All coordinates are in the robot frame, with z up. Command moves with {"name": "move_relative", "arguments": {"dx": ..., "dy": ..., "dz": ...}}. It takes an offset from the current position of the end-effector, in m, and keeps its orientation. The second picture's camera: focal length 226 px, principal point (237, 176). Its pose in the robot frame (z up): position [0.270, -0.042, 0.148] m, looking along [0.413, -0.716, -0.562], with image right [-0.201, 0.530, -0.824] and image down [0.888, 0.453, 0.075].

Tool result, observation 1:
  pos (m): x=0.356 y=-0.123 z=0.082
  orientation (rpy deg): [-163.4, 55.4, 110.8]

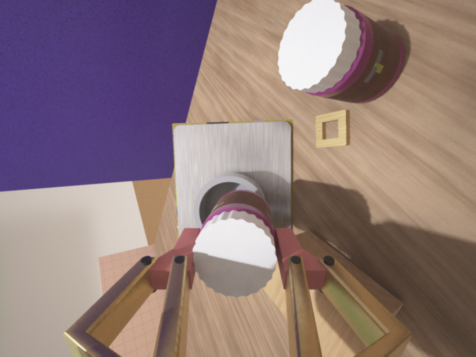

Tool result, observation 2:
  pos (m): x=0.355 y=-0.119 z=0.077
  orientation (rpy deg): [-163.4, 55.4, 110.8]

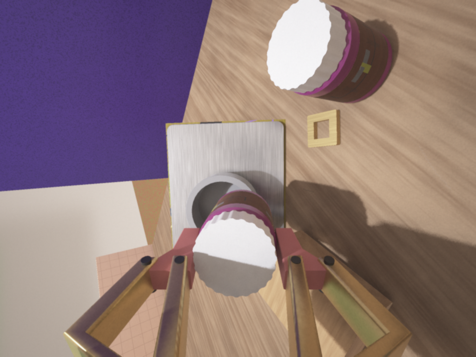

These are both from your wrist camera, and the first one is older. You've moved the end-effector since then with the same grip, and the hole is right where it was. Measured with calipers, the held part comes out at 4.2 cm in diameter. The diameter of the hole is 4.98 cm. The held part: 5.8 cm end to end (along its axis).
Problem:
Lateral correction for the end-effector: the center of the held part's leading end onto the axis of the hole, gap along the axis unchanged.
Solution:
{"name": "move_relative", "arguments": {"dx": 0.005, "dy": -0.010, "dz": 0.014}}
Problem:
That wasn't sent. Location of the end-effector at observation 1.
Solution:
x=0.356 y=-0.123 z=0.082
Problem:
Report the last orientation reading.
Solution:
[-163.4, 55.4, 110.8]
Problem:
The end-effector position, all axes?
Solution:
x=0.355 y=-0.119 z=0.077
